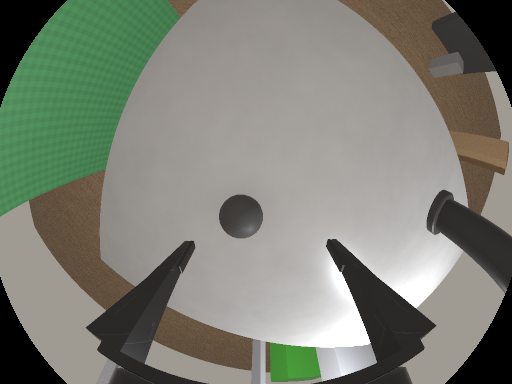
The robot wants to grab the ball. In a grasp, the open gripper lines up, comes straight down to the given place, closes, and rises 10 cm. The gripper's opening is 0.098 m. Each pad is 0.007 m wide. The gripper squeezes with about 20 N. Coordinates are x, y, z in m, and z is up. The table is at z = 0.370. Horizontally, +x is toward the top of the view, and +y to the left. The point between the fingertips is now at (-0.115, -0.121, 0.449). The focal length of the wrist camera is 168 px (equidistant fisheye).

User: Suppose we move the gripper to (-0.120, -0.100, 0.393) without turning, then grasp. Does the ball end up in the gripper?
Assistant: Yes.
